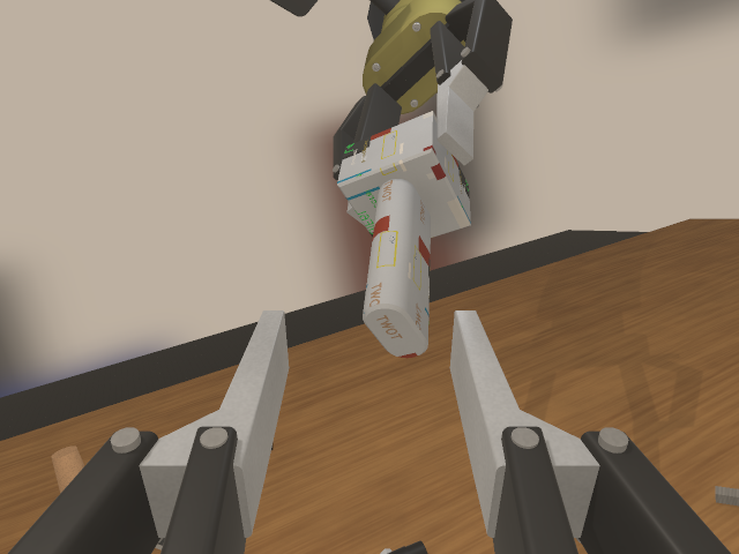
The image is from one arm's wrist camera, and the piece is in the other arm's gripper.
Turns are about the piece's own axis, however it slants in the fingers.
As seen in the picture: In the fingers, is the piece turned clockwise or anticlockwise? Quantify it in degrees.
clockwise, 19°
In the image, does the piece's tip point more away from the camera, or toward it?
toward
